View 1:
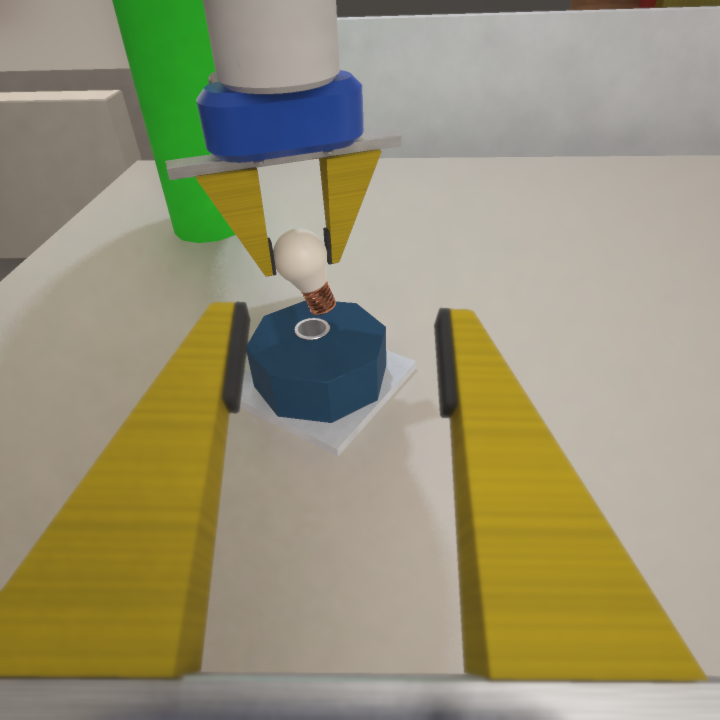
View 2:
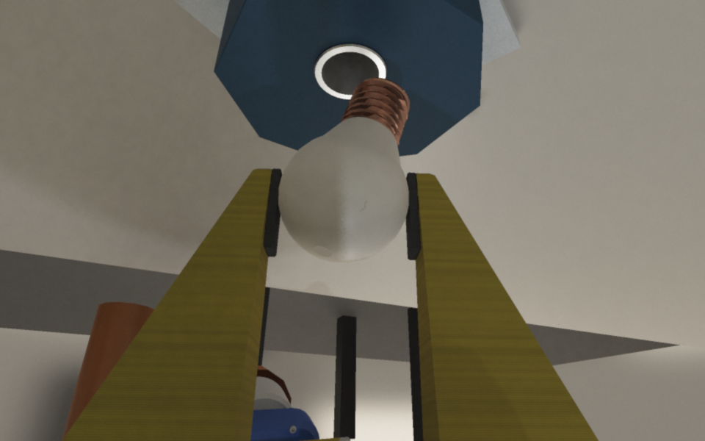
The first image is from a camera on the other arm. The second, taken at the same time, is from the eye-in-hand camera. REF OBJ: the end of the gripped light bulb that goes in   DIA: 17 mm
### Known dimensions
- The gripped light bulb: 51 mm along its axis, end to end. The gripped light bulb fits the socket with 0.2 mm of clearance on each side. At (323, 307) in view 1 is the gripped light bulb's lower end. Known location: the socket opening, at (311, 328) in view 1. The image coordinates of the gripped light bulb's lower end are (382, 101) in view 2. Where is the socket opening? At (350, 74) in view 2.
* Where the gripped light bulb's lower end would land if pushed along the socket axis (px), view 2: (381, 70)
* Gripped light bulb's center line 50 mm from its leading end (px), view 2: (324, 246)
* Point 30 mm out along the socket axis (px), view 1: (307, 285)

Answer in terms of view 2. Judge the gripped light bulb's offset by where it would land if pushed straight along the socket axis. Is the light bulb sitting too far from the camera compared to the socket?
No

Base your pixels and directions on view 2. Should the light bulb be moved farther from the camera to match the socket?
Yes
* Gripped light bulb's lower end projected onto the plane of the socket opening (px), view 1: (325, 323)
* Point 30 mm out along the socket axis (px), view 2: (348, 157)
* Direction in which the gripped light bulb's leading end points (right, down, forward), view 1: [0.34, 0.74, 0.58]
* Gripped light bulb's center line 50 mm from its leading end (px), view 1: (290, 234)
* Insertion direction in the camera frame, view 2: [0.01, -0.89, 0.46]

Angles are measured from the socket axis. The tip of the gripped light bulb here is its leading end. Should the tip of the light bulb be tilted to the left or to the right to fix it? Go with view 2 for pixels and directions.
The tip should be tilted to the left.

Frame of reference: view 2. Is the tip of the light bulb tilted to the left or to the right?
The tip is tilted to the right.

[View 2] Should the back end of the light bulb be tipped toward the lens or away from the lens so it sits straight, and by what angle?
Away from the lens, 8°

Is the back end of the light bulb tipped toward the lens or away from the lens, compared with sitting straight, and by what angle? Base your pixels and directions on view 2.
Toward the lens, 8°

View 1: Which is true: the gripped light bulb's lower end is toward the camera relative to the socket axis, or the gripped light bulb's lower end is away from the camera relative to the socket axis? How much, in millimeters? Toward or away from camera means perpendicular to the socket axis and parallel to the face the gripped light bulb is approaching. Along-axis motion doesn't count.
Away, 3.8 mm

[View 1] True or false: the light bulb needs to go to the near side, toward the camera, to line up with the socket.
True
